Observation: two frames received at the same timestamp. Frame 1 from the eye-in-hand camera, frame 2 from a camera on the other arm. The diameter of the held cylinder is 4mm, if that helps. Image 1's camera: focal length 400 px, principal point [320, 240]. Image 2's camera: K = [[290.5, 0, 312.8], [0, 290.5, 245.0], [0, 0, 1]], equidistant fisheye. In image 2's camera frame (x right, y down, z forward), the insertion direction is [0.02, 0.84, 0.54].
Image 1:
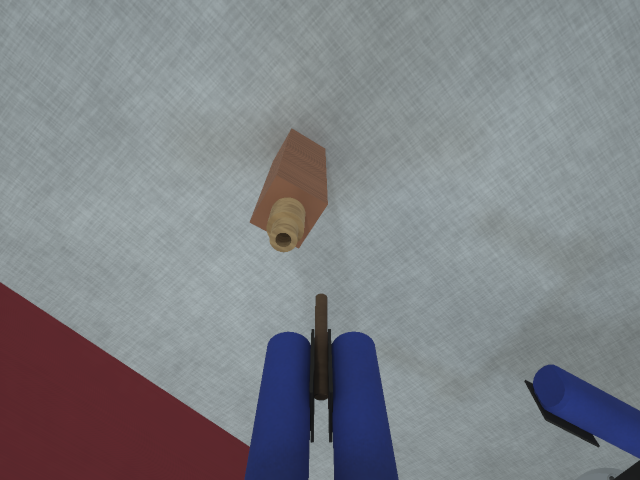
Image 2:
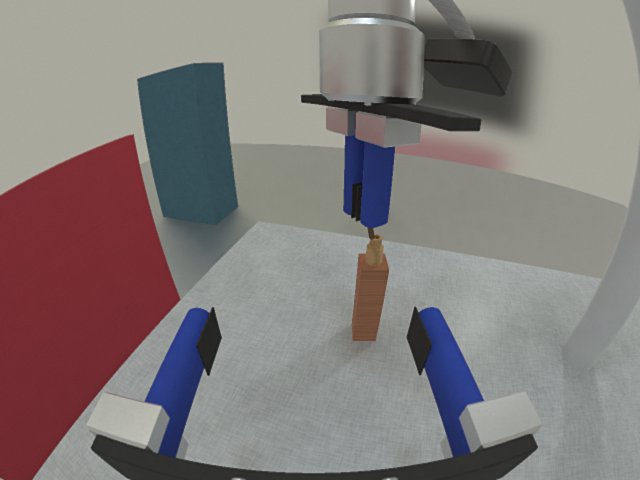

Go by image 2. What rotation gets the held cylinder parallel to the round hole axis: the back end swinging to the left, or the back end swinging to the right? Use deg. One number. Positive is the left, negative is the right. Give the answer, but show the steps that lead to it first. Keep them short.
Tip at [372, 237]
10 mm back along its center line: [370, 226]
If it were straight, that would be at [373, 225]
The difference has a component of 3.0 px to the left
At about 1.47 px/mm, that's 3.0 / 1.47 = 2.0 mm
Its back end leans asin(2.0 / 10) = 12° that way, so its tip points to the right
So: -12
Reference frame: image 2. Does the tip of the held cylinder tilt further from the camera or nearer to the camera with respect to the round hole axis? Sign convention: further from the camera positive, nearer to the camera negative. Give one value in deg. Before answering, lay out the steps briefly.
Tip at [372, 237]
10 mm back along its center line: [370, 226]
If it were straight, that would be at [373, 225]
The difference has a component of 1.3 px nearer to the camera
At about 0.7 px/mm, that's 1.3 / 0.7 = 1.9 mm
Its back end leans asin(1.9 / 10) = 11° that way, so its tip points further from the camera
So: 11
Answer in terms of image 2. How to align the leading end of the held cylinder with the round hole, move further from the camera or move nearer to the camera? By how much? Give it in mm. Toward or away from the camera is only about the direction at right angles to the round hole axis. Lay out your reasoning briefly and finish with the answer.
Image 2: tip at [372, 237], round hole at [376, 236]
Image 1: tip at [321, 296], round hole at [283, 239]
Let g be the gap along the axis, d the offset away from image 2's camera, and s the offset to the right in image 2
s ≈ -3.1 mm
In image 2 it looks -0.8 mm out along the axis: 0.86 g + 0.5 d = -0.8
In image 1 it looks 16.0 mm across the axis (right is positive): -0.86 d + 0.51 s = 16.0
Solving: g = 11.0 mm, d = -20.4 mm
So: further, 20.4 mm
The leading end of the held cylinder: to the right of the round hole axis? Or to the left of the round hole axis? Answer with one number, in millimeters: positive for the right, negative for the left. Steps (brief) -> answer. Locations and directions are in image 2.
Tip at [372, 237], round hole at [376, 236]
Gap along the axis ≈ 10.9 mm
Pushed straight in, it lands at [370, 250]
Its miss has a component of 4.1 px to the left
Scale that way ≈ 1.33 px/mm
Offset = 4.1 / 1.33 = 3.1 mm
So: -3.1
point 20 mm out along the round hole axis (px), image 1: [277, 270]
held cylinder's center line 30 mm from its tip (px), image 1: [321, 380]
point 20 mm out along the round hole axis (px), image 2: [378, 213]
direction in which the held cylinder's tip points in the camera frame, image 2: [0.26, 0.74, 0.62]
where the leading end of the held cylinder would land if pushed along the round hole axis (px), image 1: [321, 279]
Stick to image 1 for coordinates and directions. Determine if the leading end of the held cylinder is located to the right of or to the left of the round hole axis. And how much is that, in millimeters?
right, 14.4 mm
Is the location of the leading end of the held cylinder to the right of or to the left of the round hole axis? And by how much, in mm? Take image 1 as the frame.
right, 14.4 mm
